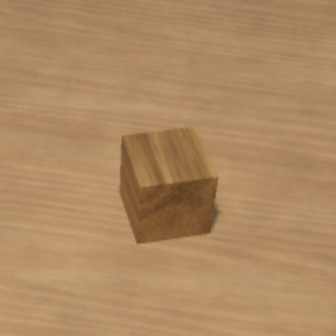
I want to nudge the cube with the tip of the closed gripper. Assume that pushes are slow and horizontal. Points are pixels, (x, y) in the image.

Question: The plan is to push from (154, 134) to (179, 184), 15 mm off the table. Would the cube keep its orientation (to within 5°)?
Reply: No.
